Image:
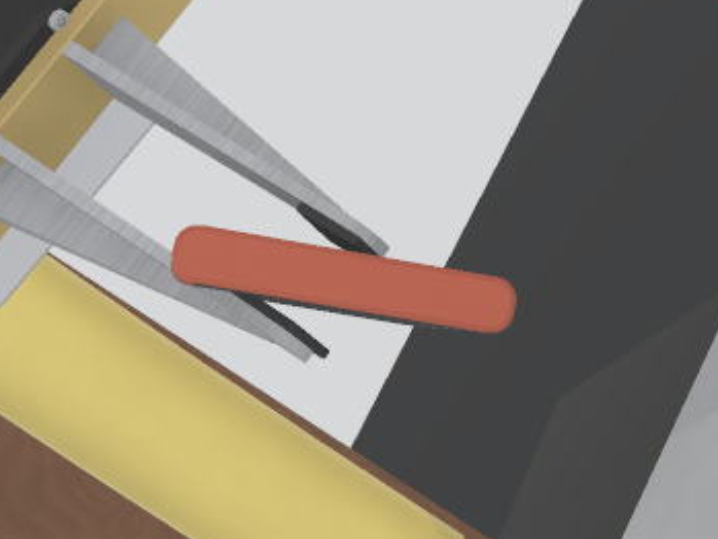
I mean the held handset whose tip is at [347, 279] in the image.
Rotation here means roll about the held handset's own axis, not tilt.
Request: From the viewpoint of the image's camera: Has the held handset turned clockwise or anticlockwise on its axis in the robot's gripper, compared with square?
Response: Anticlockwise

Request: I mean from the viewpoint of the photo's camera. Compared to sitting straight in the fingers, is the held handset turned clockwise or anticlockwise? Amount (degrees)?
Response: Anticlockwise, 26°
